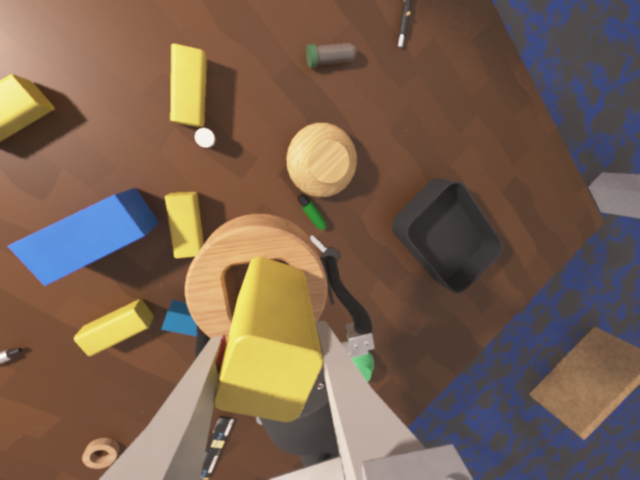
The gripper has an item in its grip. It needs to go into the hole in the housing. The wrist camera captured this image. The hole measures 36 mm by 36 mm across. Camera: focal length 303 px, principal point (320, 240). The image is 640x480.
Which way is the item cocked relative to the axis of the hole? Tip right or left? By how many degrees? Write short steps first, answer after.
Tip at (271, 286)
50 mm back along its center line: (269, 344)
If it were straight, that would be at (269, 344)
The difference has a component of 0.0 px right
At about 2.63 px/mm, that's 0.0 / 2.63 = 0.0 mm
Its rear end leans asin(0.0 / 50) = 0° that way
=> 0 degrees

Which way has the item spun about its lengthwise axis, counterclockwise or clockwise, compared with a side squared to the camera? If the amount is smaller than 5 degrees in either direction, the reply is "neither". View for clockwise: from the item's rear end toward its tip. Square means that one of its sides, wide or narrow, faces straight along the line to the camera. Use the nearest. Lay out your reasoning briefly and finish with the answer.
Across its tip, its midline runs from (245, 279) to (296, 294)
Square to the camera, that would run from (244, 286) to (298, 287)
So it's rolled about 17° clockwise
=> Clockwise

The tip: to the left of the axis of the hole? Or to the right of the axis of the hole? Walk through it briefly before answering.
Tip at (271, 286), hole at (261, 293)
Gap along the axis ≈ 0.1 mm
Pushed straight in, it lands at (271, 286)
Its miss has a component of 10.2 px right
Scale that way ≈ 1.87 px/mm
Offset = 10.2 / 1.87 = 5.5 mm
=> Right

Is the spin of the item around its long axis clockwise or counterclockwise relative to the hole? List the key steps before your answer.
Across its tip, its midline runs from (245, 279) to (296, 294)
Matched to the hole, that would run from (244, 290) to (298, 283)
So it's rolled about 26° clockwise
=> Clockwise

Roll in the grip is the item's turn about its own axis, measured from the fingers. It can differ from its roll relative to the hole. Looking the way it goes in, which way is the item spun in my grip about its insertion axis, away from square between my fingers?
Clockwise

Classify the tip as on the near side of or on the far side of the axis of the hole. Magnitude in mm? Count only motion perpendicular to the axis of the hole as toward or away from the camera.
Near side, 4.5 mm

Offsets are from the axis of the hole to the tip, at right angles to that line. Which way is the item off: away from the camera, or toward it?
toward

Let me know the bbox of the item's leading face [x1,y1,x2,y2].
[237, 255, 305, 316]

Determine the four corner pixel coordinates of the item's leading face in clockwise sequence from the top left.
(254, 255), (305, 271), (287, 316), (237, 302)

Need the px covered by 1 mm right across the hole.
1.9

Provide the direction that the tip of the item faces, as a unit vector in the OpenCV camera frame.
[-0.14, -0.30, 0.94]
